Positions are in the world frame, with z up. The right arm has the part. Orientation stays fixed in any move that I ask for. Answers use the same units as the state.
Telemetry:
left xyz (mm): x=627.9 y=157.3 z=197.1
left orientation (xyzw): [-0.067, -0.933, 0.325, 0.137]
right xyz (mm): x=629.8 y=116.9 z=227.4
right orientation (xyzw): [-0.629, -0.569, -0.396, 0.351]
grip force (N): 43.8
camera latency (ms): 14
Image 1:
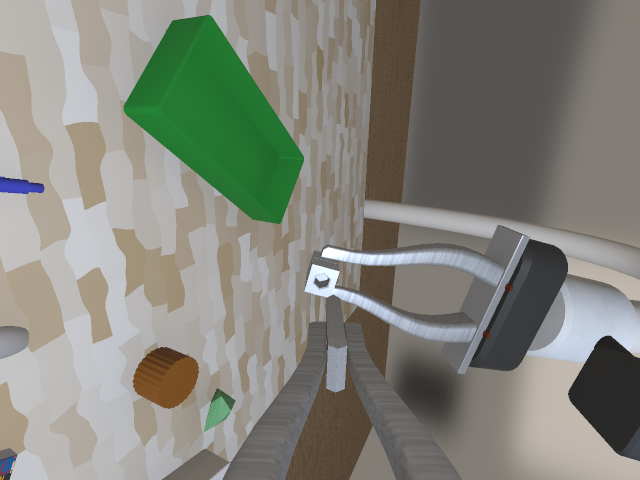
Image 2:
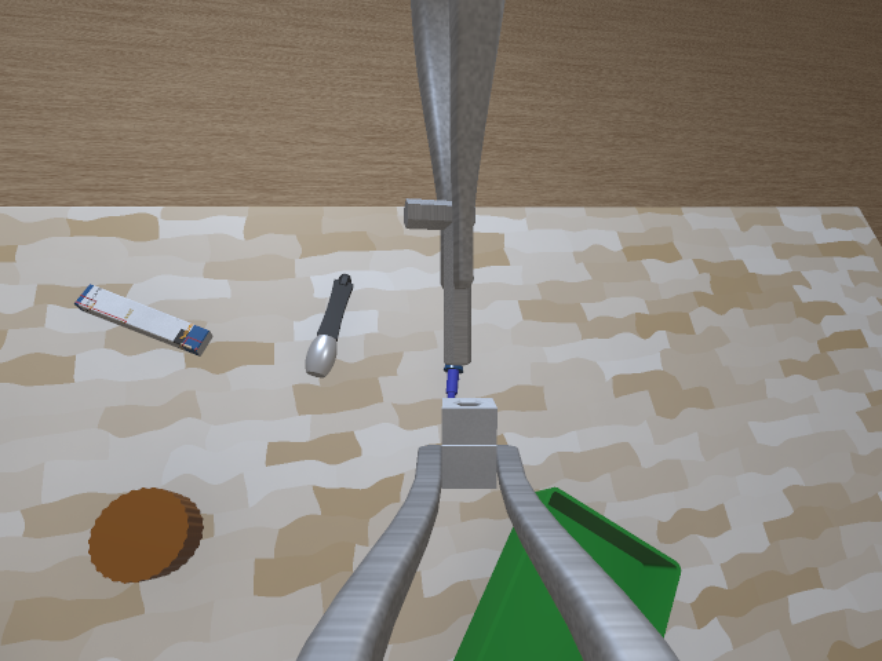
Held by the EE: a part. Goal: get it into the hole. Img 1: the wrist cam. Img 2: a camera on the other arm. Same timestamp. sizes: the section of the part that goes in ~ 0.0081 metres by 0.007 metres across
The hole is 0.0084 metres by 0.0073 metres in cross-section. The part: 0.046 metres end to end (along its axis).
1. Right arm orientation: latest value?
[-0.629, -0.569, -0.396, 0.351]
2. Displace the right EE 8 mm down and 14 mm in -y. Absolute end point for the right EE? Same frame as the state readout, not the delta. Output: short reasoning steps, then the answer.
Now at x=629.8 y=116.9 z=227.4
Move by x=0.0 y=-14.0 z=-8.0
x: 629.8 + 0.0 = 629.8
y: 116.9 - 14.0 = 102.9
z: 227.4 - 8.0 = 219.4
So: x=629.8 y=102.9 z=219.4
